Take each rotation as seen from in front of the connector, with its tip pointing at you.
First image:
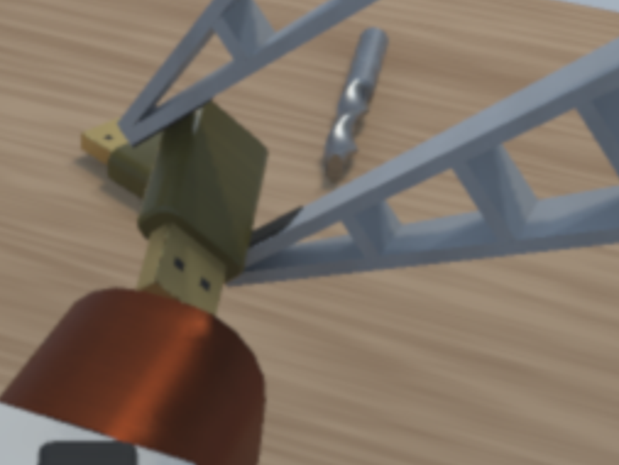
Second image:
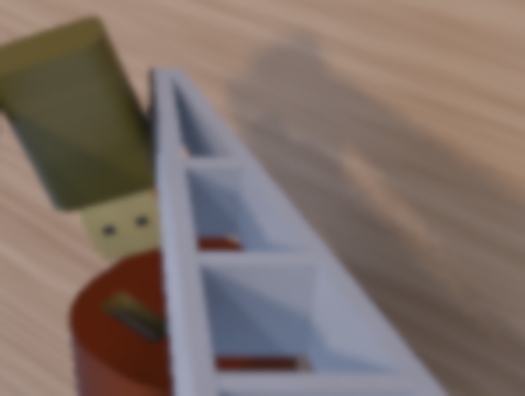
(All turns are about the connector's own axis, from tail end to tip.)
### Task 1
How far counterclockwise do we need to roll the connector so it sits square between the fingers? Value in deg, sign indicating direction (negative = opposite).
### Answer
-3

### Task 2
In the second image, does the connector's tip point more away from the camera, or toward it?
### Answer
away
